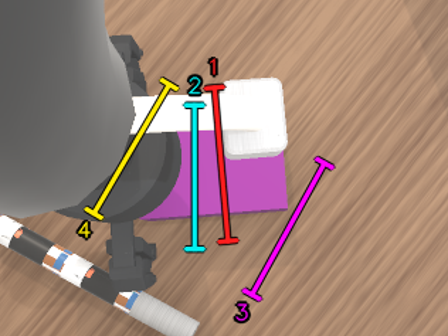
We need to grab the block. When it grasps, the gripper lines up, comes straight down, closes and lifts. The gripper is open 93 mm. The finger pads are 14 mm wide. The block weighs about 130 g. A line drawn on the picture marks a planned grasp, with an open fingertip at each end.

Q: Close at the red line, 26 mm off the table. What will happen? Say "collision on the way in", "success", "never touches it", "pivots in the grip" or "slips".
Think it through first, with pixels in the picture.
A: Open fingertips: (214, 87) and (228, 241)
Way in: clear.
The fingers overlap it by 5 mm from their tips.
Width at the pads: 53 mm
Once gripped, the pads press on it head-on.
Weight: about 130 g
Center of mass: (213, 171), 6 mm horizontally from the middle of where it's gripped
The pads can hold that.
Answer: success
